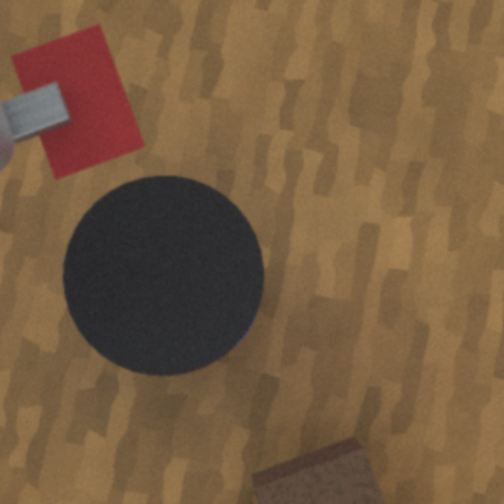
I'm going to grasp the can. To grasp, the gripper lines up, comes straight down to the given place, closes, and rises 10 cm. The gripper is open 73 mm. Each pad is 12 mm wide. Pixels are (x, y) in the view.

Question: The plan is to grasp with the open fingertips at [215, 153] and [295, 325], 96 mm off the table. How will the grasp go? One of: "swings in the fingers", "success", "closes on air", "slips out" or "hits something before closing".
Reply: slips out
